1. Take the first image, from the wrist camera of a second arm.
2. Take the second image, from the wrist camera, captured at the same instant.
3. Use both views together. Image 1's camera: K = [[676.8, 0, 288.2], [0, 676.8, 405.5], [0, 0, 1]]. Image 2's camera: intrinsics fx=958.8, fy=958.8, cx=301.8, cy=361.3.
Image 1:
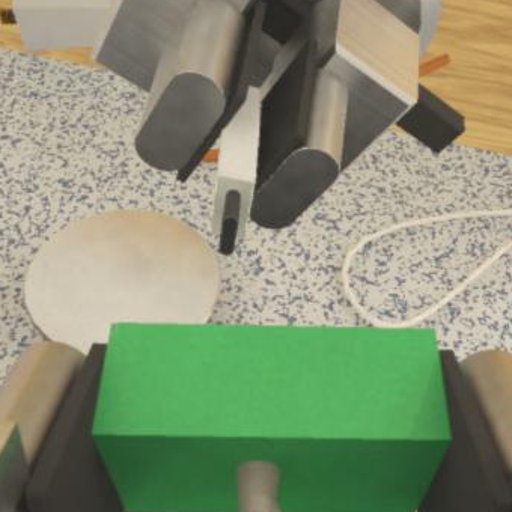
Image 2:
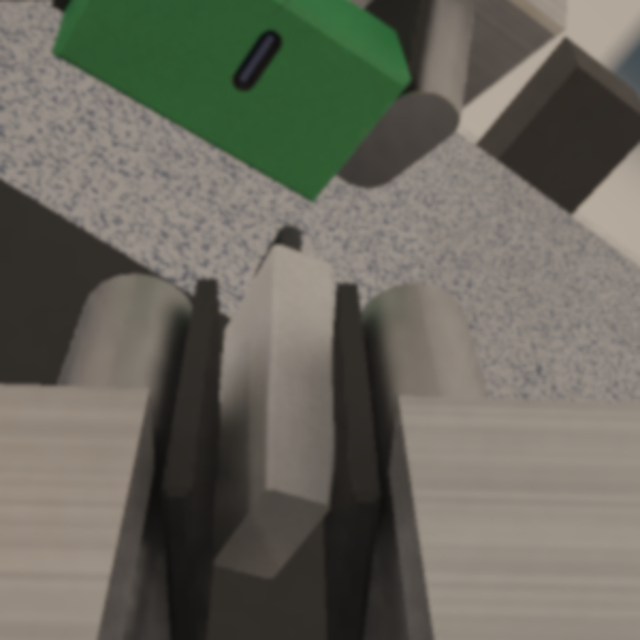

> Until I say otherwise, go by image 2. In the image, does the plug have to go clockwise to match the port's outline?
Yes.

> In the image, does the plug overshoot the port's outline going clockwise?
No.

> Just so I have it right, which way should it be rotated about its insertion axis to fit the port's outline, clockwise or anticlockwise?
Clockwise

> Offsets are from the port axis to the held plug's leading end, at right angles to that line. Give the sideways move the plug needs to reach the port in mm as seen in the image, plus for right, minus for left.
-1.1 mm

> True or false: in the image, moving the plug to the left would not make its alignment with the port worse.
True

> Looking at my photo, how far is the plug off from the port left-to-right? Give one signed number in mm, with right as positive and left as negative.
+1.1 mm

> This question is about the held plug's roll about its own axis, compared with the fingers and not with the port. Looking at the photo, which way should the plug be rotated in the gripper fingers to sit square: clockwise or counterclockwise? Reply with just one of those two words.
counterclockwise

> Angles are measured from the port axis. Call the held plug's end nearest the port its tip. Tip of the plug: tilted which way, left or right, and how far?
3° to the right

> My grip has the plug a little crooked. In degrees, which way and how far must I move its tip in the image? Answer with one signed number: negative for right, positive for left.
3°

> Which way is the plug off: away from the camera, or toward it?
away

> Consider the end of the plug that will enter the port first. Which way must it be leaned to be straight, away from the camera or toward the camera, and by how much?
Away from the camera, 3°

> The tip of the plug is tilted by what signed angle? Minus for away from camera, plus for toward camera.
+3°

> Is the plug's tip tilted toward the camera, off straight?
Yes.
